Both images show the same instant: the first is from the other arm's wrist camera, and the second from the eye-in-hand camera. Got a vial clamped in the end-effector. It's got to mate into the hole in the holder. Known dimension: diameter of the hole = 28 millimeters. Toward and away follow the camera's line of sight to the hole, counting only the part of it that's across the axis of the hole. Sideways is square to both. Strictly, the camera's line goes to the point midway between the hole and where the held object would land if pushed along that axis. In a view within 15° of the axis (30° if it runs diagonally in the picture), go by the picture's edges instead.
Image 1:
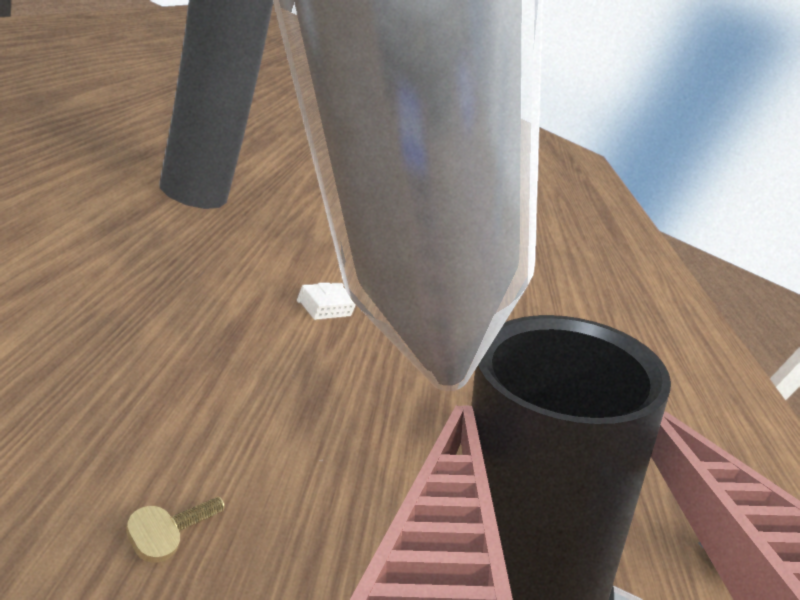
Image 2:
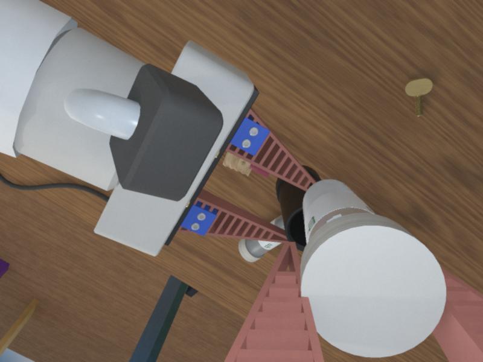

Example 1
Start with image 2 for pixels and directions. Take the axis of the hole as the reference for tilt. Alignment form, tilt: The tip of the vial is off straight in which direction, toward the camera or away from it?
The tip is off straight by 15.2° away from the camera.
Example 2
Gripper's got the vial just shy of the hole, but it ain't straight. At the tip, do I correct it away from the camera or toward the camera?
Toward
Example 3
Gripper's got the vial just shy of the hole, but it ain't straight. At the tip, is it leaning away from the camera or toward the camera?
Away
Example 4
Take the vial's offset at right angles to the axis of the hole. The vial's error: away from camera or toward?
Toward the camera.
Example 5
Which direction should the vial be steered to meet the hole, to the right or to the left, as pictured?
It should be steered to the left.
